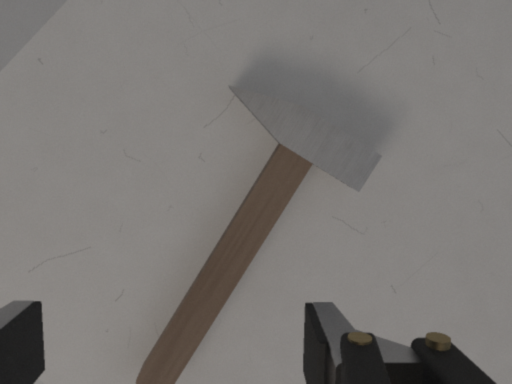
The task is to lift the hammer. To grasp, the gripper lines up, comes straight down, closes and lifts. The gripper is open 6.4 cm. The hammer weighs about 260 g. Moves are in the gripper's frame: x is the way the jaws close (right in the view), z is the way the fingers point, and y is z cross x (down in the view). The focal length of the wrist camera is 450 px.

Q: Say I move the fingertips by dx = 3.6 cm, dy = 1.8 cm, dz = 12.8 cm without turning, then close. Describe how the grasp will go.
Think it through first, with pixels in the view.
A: Open fingertips: (219, 258) and (338, 259)
Their height above the table: 1.1 cm
Way in: a finger hits the hammer at (216, 249).
Answer: A finger hits the hammer on the way in.

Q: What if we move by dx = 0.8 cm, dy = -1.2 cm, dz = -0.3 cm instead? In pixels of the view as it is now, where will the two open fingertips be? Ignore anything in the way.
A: (70, 295) and (340, 296)

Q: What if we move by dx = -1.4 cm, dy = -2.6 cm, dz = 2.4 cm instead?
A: (26, 211) and (247, 213)
